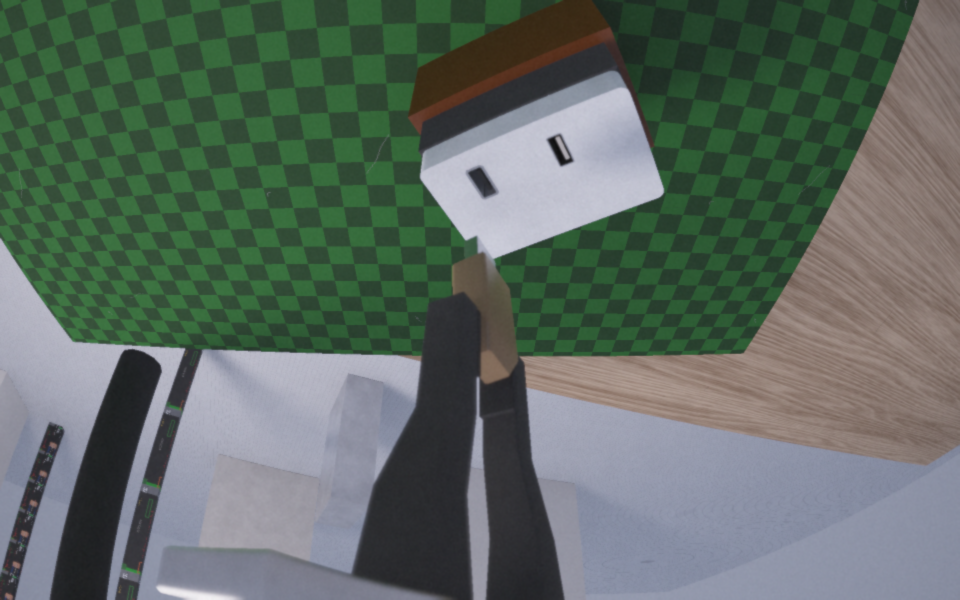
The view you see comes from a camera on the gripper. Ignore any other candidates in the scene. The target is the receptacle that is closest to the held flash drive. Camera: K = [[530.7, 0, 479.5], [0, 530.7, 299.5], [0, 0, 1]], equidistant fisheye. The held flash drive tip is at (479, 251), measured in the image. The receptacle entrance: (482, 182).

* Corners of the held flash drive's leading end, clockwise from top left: (463, 240), (477, 234), (495, 262), (482, 267)
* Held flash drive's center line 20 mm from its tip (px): (482, 296)
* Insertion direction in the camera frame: [-0.01, -0.75, 0.66]
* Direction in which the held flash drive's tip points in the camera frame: [-0.04, -0.68, 0.73]
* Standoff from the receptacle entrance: 34 mm
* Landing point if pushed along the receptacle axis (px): (478, 184)
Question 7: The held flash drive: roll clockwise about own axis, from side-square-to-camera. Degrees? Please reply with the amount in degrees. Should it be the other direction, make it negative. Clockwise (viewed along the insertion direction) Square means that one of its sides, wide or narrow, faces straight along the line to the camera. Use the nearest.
-24.5
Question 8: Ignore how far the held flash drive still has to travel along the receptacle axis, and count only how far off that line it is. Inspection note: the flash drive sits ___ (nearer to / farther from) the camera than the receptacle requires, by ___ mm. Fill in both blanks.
Farther from, 1 mm
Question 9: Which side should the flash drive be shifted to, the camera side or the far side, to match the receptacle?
The camera side, 1 mm.
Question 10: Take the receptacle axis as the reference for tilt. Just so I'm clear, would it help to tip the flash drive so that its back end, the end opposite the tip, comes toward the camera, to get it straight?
No
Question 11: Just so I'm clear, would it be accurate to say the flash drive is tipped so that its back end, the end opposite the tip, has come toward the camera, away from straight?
Yes
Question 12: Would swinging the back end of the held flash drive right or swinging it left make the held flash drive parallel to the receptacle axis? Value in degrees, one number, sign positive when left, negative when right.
1.7
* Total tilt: 6.1°
